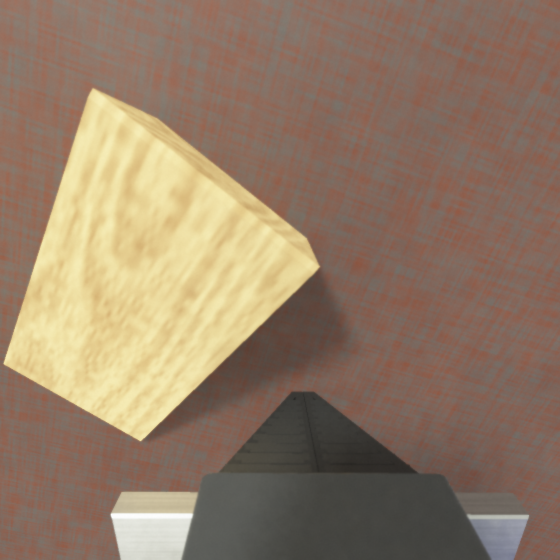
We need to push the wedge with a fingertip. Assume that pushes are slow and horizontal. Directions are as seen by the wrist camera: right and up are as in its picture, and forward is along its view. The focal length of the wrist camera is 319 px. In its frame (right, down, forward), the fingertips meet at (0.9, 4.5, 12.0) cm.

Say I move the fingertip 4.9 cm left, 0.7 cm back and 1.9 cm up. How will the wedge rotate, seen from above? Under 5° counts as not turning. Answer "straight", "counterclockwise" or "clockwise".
clockwise

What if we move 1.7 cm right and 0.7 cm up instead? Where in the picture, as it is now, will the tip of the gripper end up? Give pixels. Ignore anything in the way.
(346, 379)

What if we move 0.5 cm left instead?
(289, 398)

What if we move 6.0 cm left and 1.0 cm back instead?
(131, 409)
